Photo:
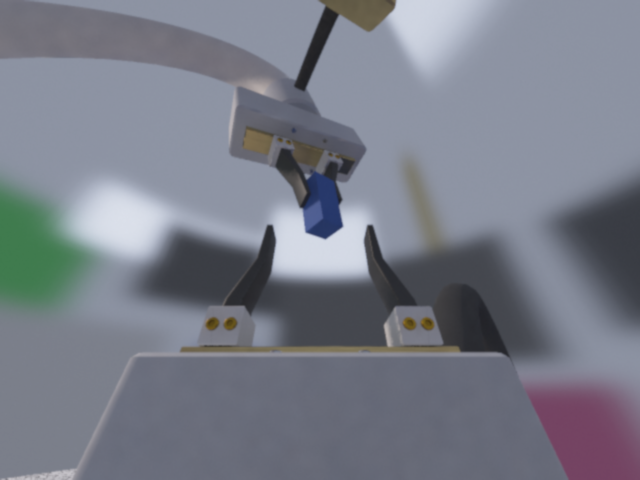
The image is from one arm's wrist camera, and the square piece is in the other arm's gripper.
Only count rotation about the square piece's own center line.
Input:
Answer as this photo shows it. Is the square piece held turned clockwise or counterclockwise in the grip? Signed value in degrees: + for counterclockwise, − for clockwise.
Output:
-14
